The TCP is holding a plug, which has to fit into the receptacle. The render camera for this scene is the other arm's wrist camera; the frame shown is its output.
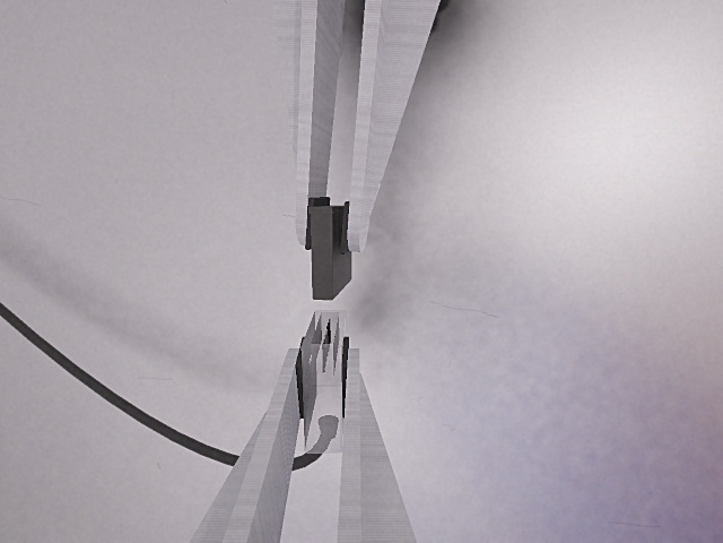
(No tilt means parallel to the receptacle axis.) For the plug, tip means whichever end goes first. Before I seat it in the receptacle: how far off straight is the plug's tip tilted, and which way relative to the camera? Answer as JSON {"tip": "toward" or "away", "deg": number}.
{"tip": "toward", "deg": 2}
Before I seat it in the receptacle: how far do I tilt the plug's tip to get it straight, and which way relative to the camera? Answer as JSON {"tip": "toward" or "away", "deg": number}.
{"tip": "away", "deg": 2}
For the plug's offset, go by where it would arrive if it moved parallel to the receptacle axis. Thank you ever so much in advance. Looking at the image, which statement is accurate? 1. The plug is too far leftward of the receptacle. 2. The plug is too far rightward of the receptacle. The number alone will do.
2
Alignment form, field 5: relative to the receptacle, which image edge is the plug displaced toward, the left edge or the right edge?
Right edge
